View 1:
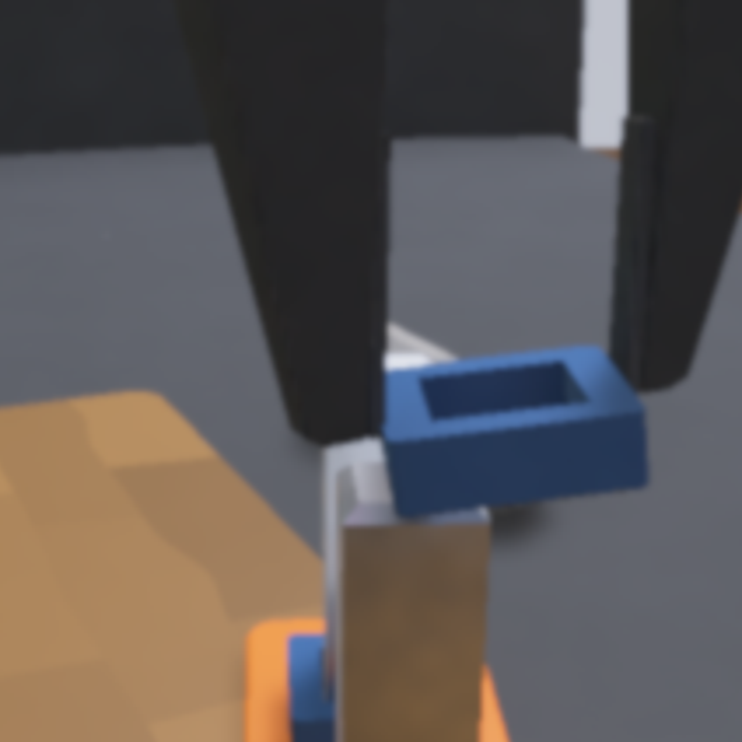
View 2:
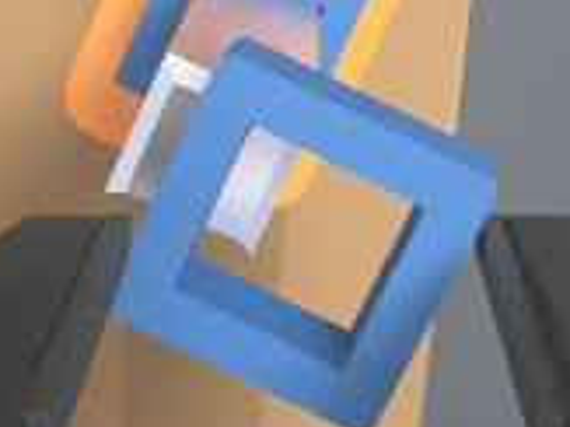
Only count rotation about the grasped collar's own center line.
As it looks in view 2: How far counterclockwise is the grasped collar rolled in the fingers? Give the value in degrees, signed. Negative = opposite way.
-25.2
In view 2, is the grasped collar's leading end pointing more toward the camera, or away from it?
Away
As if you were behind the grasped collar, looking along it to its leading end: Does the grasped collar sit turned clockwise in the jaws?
Yes
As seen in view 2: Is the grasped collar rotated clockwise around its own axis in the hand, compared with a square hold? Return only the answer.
Yes
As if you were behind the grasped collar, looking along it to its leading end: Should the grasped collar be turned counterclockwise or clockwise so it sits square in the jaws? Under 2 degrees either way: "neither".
Counterclockwise
